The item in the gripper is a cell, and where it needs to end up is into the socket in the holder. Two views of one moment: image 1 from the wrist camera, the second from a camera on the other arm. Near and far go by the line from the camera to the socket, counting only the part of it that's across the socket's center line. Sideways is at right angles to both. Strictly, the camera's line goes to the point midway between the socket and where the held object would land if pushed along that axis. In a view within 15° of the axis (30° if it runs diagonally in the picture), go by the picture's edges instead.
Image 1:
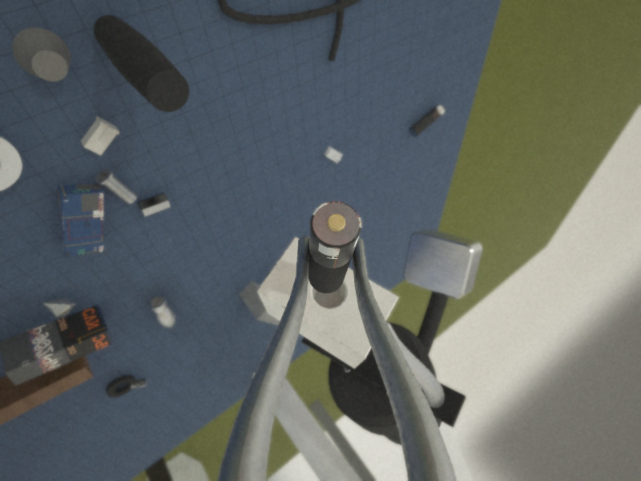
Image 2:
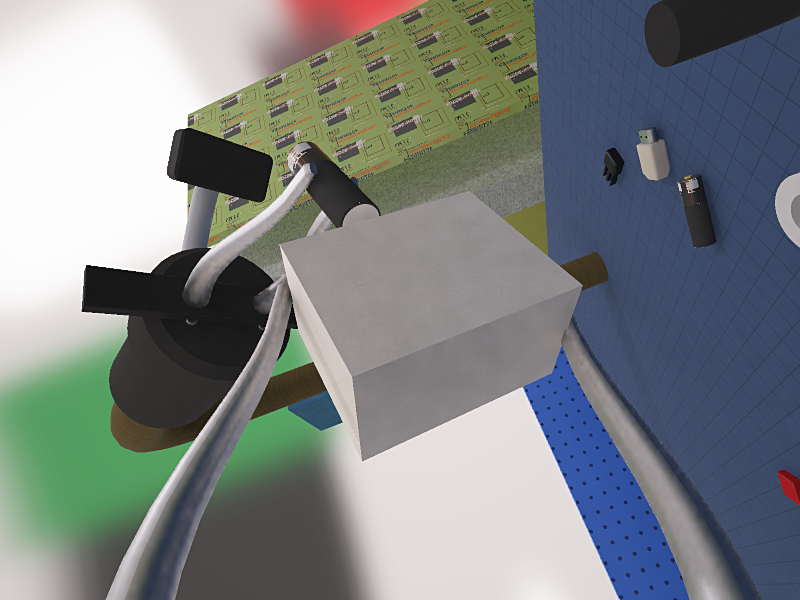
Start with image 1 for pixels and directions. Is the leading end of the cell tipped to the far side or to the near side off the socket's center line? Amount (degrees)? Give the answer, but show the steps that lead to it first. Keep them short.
If it were straight, the cell would be seen about 18° from end-on
It's seen about 17° from end-on
Its tail end leans 18 - 17 = 1° to the near side, so its leading end points to the far side
Answer: 1° to the far side
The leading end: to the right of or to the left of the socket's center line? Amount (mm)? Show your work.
Leading end at (326, 276), socket at (329, 290)
Gap along the axis ≈ 19.7 mm
Pushed straight in, it lands at (324, 289)
Its miss has a component of 4.4 px left
Scale that way ≈ 2.24 px/mm
Offset = 4.4 / 2.24 = 2.0 mm
Answer: 2.0 mm left
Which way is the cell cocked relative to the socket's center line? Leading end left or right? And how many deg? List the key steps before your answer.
Leading end at (326, 276)
50 mm back along its center line: (336, 223)
If it were straight, that would be at (331, 219)
The difference has a component of 4.9 px right
At about 3.62 px/mm, that's 4.9 / 3.62 = 1.4 mm
Its tail end leans asin(1.4 / 50) = 2° that way, so its leading end points left
Answer: 2° left
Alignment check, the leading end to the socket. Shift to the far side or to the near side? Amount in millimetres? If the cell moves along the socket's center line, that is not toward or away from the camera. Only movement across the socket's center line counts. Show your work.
Image 1: leading end at (326, 276), socket at (329, 290)
Image 2: leading end at (361, 222), socket at (382, 256)
Let g be the gap along the axis, d the offset away from image 1's camera, and s the offset to the right in image 1
s ≈ -2.0 mm
In image 1 it looks 5.6 mm out along the axis: 0.28 g + 0.96 d + 0.02 s = 5.6
In image 2 it looks 12.6 mm out along the axis: 0.69 g + 0.43 d + 0.57 s = 12.6
Solving: g = 19.9 mm, d = 0.1 mm
Answer: 0.1 mm to the near side
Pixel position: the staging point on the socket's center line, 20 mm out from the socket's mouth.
(331, 277)
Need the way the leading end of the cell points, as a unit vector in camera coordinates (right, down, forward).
[-0.04, 0.37, 0.93]
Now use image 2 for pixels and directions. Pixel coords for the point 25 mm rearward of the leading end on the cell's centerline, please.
(330, 187)
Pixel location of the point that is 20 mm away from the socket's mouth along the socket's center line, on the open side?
(355, 222)
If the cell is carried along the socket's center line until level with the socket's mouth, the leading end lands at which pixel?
(388, 256)
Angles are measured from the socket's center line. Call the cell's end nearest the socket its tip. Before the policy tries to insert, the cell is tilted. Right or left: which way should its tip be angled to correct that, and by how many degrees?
Left, 2 degrees
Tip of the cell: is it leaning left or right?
Right.
